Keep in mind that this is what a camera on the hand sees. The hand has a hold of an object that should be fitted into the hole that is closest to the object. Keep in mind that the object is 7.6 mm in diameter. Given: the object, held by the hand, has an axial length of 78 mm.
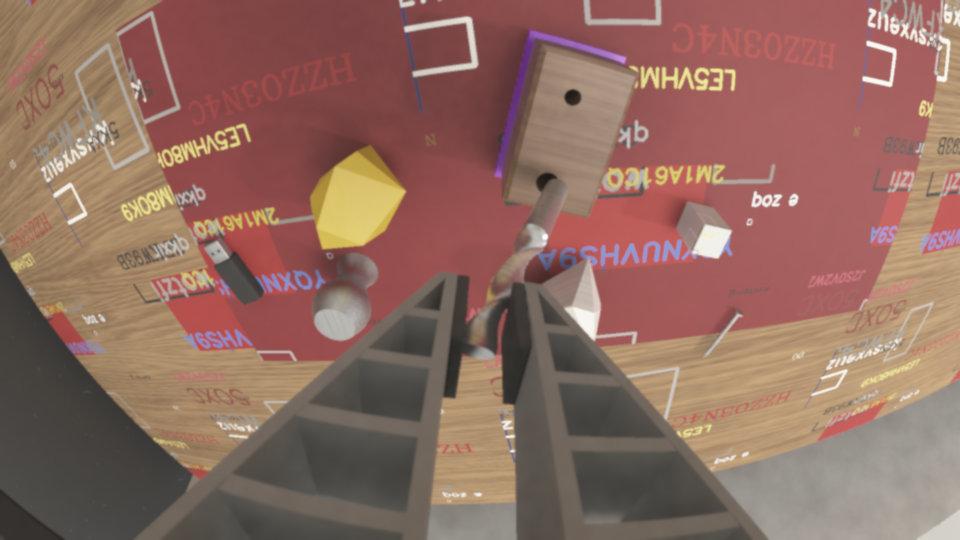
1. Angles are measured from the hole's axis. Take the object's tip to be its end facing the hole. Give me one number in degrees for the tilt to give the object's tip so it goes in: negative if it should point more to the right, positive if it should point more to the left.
+16°
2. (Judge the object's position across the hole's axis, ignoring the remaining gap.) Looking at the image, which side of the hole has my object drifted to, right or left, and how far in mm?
Right, 2.7 mm
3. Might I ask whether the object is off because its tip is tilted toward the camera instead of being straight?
No
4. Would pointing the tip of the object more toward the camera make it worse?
No
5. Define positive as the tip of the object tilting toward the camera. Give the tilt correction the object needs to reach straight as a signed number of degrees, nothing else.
8
